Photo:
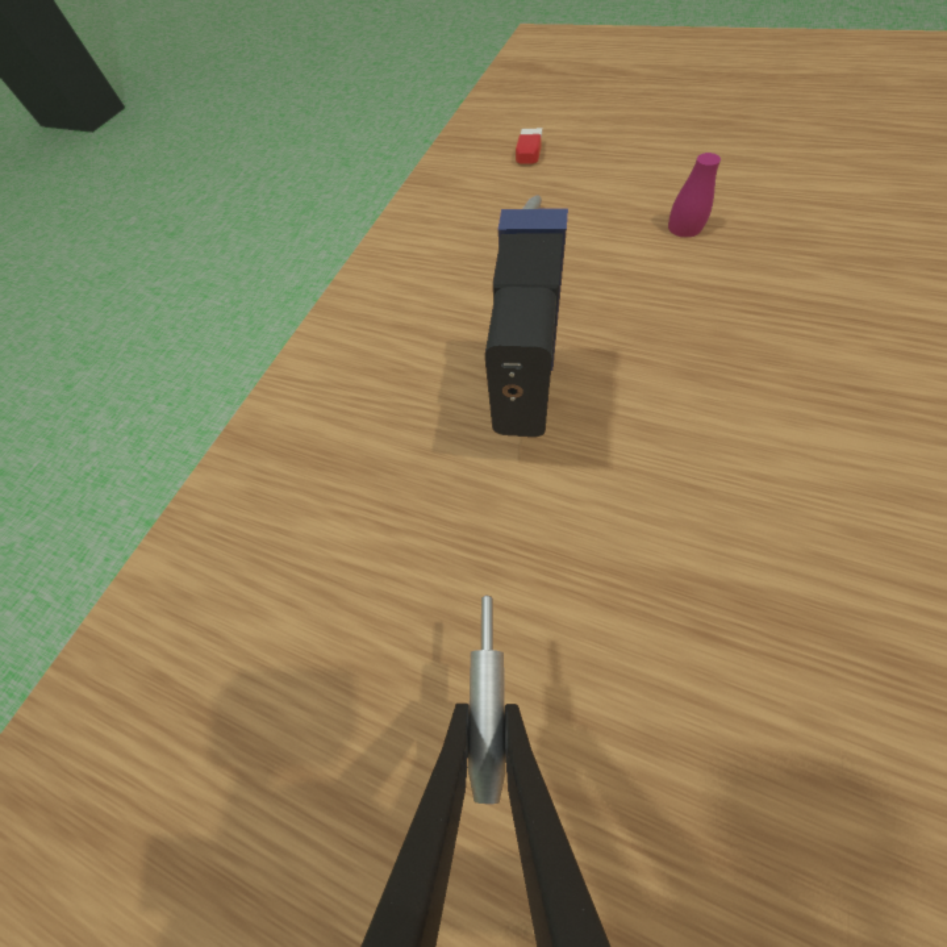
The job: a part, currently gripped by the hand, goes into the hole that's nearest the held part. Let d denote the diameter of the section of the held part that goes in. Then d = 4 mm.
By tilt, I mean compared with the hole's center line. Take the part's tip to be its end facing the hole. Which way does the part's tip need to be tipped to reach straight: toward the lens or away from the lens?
Toward the lens, by 4°.
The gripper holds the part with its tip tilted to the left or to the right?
The tip is tilted to the left.
